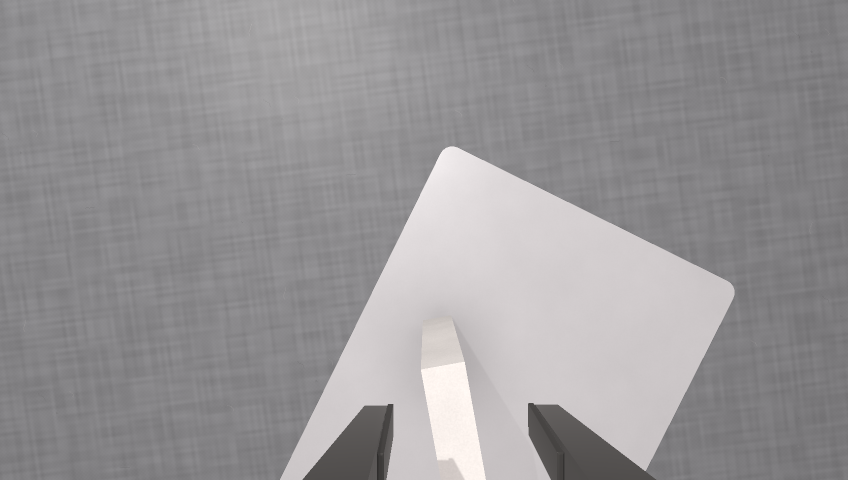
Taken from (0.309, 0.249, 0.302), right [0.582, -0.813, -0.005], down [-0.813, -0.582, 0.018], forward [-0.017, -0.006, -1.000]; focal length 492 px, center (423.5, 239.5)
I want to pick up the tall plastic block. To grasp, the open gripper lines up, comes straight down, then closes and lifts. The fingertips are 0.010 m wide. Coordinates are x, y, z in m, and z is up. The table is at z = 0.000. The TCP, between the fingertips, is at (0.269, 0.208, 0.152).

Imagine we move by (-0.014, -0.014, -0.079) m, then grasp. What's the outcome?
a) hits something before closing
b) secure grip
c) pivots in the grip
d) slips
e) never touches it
b
